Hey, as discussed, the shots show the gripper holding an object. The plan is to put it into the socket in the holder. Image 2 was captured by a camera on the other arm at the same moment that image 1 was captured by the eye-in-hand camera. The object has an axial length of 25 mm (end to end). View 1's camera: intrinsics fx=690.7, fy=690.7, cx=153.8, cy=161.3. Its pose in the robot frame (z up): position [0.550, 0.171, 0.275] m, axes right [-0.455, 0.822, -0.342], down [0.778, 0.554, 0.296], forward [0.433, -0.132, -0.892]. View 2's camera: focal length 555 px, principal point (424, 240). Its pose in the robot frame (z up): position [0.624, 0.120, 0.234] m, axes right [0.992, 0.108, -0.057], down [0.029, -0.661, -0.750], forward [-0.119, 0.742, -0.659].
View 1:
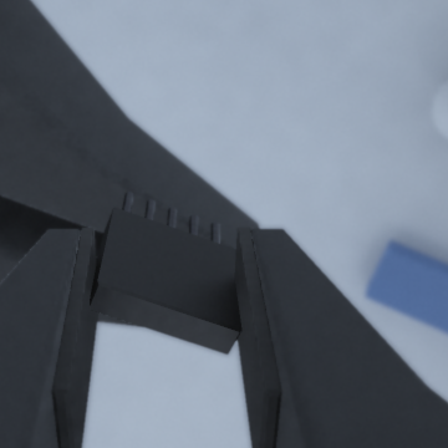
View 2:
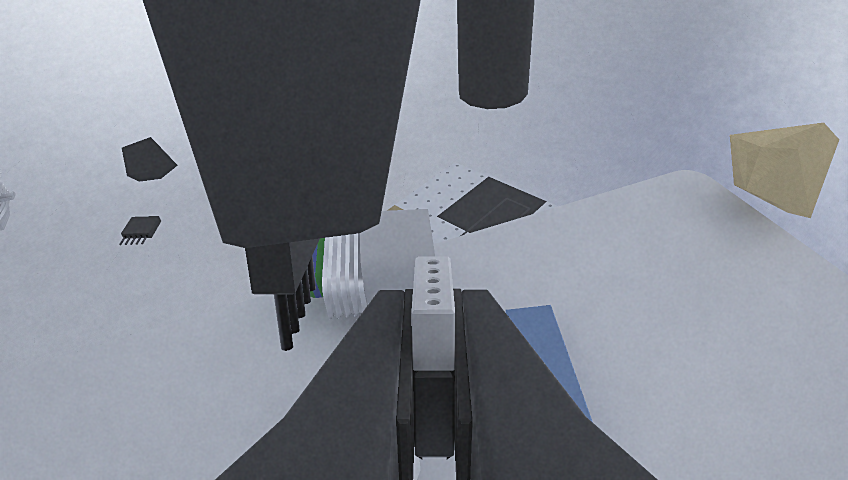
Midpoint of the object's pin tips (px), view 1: (172, 210)
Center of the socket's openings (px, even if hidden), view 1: (202, 308)
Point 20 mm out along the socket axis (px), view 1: (209, 403)
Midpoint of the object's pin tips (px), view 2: (300, 315)
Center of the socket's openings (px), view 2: (433, 280)
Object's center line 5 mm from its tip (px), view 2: (295, 279)
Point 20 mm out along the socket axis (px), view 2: (431, 141)
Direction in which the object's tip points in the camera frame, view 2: [0.02, 0.92, 0.39]
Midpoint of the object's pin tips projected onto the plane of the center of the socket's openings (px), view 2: (300, 319)
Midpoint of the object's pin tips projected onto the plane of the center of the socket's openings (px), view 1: (172, 208)

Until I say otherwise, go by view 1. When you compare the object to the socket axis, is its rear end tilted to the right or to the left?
Left

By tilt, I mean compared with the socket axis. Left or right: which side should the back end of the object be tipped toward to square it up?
Right

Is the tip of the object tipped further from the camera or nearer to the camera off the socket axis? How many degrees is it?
Further, 1°

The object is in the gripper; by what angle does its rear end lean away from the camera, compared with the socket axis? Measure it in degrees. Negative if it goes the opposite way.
-1

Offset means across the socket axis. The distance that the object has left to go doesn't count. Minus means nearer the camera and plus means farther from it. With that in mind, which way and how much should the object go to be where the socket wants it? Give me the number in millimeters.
+20 mm

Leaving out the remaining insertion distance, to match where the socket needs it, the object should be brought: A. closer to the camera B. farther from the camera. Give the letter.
B

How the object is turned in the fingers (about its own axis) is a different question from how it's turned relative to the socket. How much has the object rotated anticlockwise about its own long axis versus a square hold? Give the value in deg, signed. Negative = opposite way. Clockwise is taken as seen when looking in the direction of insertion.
-21

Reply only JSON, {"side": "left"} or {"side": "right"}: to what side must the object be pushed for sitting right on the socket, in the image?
{"side": "right"}
